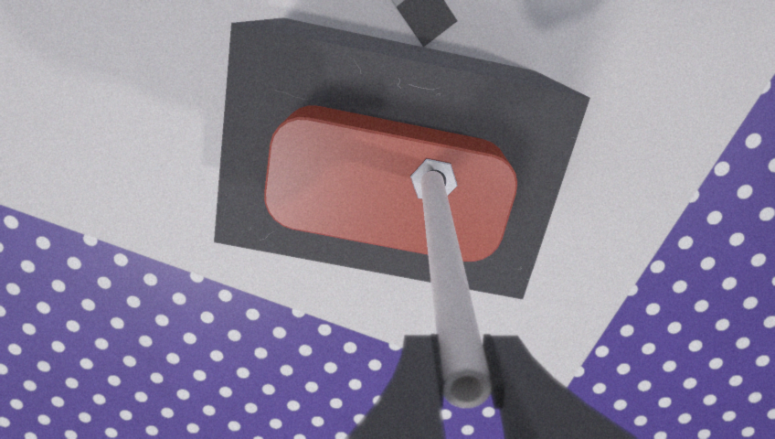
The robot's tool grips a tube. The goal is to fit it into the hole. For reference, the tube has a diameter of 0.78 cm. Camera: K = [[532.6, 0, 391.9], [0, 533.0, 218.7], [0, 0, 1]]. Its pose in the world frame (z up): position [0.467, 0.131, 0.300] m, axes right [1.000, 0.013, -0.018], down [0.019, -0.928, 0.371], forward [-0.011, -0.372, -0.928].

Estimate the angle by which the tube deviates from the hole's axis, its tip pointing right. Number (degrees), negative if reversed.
0
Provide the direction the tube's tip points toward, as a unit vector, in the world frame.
[0.00, 0.00, -1.00]
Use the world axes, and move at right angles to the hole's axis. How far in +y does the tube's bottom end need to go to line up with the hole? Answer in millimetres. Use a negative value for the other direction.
-2.3
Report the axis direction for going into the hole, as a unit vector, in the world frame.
[0.00, 0.00, -1.00]
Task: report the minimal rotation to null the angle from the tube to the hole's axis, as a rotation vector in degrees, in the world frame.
[0, 0, 0]
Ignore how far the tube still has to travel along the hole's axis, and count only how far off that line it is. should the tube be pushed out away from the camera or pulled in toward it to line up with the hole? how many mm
pushed out away from the camera, 2.5 mm
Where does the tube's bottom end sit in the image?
(432, 181)
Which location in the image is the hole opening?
(434, 181)
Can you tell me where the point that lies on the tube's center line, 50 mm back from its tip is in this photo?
(442, 241)
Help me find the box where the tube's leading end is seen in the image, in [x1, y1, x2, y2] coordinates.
[420, 170, 443, 192]
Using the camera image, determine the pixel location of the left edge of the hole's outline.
(421, 183)
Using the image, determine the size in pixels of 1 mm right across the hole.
2.8
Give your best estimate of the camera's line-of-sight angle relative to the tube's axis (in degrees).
18 deg
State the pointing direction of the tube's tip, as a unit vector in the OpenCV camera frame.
[0.02, -0.37, 0.93]
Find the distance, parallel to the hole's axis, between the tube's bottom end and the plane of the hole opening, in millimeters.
7.5 mm
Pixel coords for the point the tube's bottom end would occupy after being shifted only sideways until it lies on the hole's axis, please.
(435, 188)
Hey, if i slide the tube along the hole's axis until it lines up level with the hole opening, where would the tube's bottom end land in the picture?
(431, 175)
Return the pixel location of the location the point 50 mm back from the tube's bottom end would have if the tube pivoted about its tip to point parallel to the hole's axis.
(442, 241)
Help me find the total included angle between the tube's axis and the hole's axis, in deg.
0 deg
